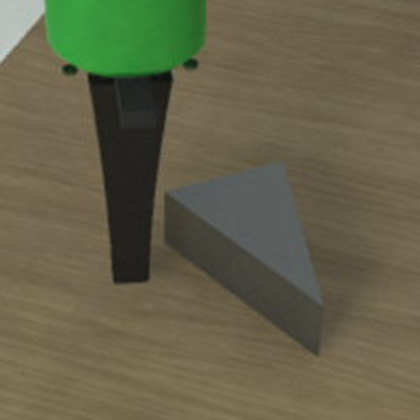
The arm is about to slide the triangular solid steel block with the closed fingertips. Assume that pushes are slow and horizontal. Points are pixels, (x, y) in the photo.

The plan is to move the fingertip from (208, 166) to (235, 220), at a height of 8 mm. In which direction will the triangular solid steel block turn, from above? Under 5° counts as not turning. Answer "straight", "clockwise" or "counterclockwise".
straight
